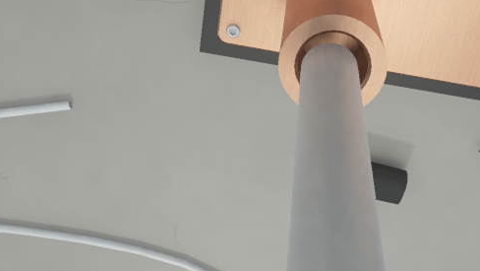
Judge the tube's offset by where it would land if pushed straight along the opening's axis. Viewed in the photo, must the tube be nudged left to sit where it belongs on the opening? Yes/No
No
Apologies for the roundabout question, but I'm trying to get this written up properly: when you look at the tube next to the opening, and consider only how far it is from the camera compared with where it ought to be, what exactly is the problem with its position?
It's too far from the camera
